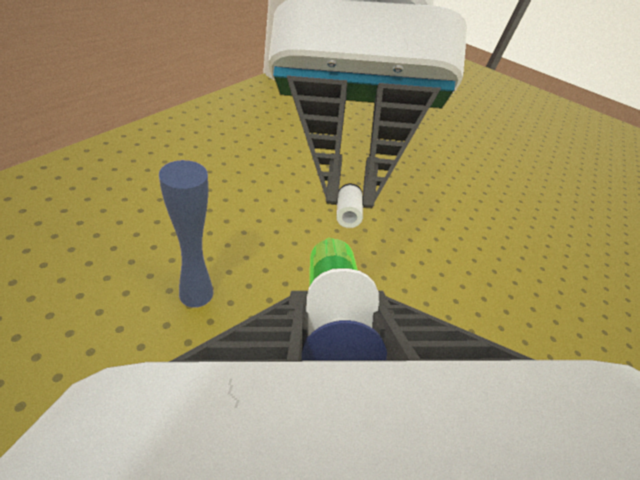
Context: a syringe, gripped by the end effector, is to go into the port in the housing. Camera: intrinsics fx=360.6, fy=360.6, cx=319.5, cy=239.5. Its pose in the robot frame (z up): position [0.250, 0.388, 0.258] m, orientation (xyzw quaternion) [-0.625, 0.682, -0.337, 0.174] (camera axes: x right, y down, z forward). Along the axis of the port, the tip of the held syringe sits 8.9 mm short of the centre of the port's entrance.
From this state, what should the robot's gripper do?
Tilt the syringe's back end 5 deg left and 18 deg farther from the camera, pivoting on its leading end. Shift the syringe 9.5 mm right and 9.5 mm closer to the camera. Then guide it straight in.
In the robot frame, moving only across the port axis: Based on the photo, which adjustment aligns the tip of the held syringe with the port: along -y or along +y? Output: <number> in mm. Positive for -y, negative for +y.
+7.7
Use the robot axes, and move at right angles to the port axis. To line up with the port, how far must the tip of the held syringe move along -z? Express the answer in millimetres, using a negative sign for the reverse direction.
-10.9
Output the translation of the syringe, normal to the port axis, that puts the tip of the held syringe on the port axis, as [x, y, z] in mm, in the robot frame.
[-0.8, -7.7, 10.9]
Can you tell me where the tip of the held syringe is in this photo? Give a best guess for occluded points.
(329, 241)
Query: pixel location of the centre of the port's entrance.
(349, 217)
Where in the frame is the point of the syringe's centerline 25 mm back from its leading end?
(332, 261)
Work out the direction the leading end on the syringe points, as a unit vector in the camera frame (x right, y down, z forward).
[-0.02, -0.36, 0.93]
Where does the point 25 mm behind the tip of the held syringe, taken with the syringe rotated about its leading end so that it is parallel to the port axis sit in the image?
(326, 275)
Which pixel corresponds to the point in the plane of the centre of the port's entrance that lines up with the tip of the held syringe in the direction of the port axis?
(330, 230)
